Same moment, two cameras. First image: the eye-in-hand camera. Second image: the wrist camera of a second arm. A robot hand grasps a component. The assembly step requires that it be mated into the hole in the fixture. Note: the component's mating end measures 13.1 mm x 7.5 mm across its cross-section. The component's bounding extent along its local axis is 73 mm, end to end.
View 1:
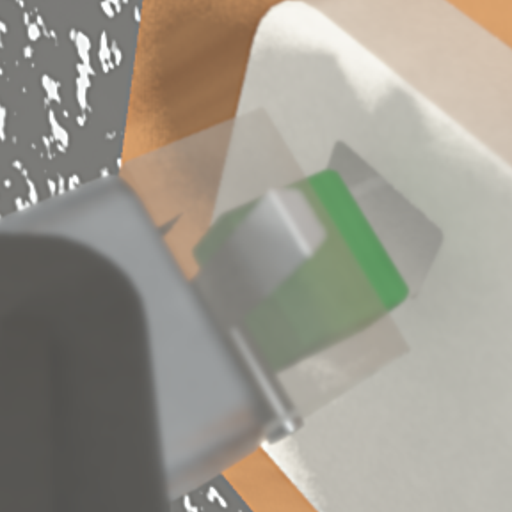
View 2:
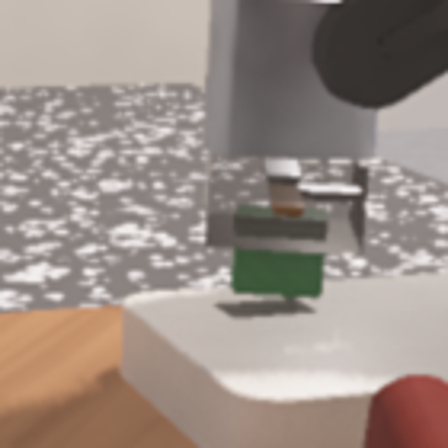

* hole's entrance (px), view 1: (375, 219)
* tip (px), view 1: (351, 248)
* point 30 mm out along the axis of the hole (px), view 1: (83, 346)
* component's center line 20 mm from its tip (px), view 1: (162, 336)
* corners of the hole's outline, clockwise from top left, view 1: (337, 136), (447, 233), (413, 303), (313, 207)
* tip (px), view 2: (275, 289)
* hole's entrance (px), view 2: (265, 308)
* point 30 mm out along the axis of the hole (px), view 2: (276, 104)
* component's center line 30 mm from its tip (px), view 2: (290, 85)
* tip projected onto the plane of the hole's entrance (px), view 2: (274, 309)
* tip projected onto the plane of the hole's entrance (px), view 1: (378, 236)
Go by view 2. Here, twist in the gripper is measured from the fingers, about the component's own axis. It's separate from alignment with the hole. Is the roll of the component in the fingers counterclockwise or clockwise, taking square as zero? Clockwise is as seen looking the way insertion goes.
clockwise
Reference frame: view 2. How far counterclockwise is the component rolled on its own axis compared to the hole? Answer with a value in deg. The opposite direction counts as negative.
-22
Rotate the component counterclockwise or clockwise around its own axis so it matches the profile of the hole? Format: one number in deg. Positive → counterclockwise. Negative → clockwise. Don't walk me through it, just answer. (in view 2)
22
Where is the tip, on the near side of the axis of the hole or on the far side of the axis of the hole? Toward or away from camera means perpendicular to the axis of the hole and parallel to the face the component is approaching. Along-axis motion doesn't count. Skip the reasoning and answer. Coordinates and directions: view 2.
near side
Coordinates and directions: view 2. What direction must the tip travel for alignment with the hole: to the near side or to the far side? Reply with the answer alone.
far side
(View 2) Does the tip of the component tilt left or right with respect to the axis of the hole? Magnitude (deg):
left, 1°
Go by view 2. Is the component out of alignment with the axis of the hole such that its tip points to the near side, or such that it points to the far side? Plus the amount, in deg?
0°
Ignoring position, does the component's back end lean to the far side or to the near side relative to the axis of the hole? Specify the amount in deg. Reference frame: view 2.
0°
